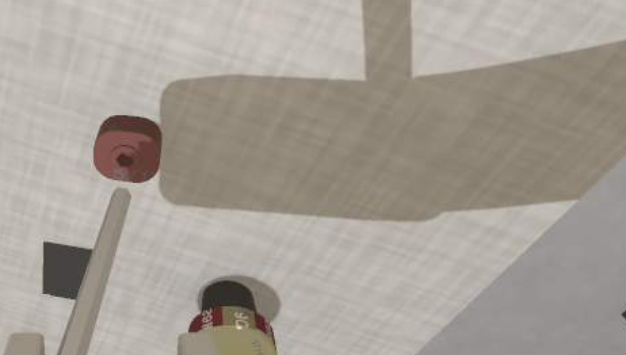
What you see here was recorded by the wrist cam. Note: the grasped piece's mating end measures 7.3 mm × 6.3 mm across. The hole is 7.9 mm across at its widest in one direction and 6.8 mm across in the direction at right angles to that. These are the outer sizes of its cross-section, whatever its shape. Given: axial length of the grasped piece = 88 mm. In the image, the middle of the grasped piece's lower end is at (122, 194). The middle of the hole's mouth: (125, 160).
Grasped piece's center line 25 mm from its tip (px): (108, 237)
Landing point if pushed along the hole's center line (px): (130, 155)
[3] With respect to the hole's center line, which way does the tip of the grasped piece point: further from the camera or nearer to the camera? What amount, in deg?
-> 2° further
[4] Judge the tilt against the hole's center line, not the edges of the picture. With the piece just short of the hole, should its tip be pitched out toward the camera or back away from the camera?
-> Out toward the camera
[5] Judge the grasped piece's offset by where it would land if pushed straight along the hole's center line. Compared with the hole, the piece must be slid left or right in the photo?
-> Left
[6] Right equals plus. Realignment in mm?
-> -1.7 mm
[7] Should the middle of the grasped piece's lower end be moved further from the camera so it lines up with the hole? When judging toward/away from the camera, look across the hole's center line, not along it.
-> Yes
